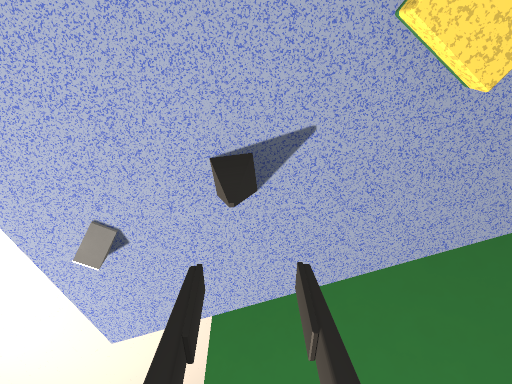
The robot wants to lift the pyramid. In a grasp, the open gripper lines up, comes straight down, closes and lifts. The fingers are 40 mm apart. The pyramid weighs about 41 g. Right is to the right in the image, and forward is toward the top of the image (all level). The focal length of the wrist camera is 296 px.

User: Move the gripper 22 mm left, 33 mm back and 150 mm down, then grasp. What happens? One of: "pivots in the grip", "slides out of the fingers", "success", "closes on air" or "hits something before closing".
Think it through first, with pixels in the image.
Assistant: Open fingertips: (203, 185) and (246, 185)
Their height above the table: 40 mm
Way in: clear.
The fingers overlap it by 22 mm from their tips.
Width at the pads: 19 mm
Once gripped, the pads press on it about 20° from head-on.
Weight: about 41 g
Center of mass: (233, 182), 5 mm horizontally from the middle of where it's gripped
The pads can hold that.
Answer: success
